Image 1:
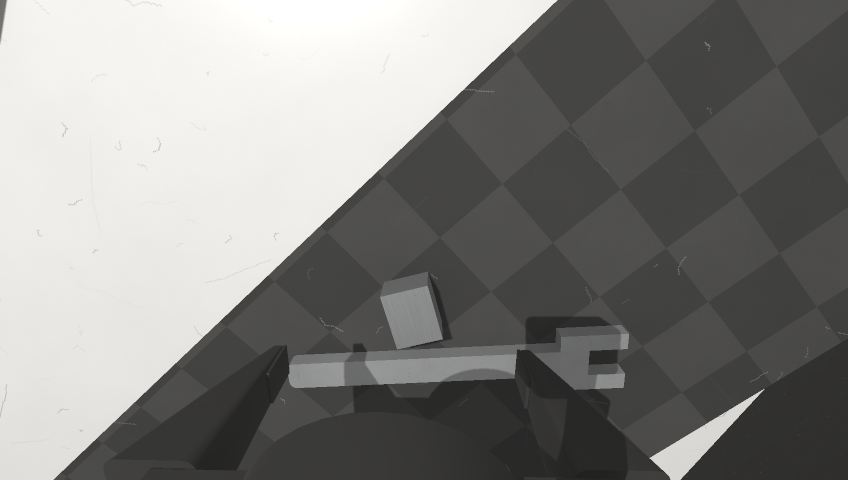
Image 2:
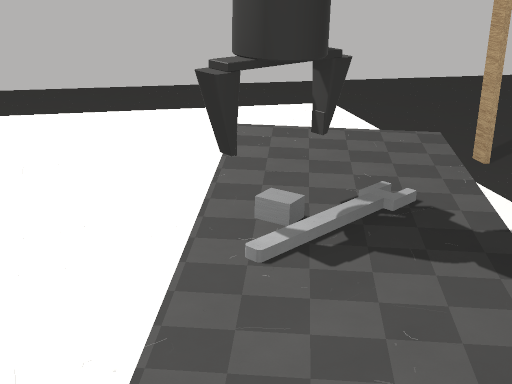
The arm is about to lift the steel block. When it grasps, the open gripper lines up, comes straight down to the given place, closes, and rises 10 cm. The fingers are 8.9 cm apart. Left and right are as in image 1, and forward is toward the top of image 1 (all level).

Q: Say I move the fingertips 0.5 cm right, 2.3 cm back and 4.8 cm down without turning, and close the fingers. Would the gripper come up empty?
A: Yes
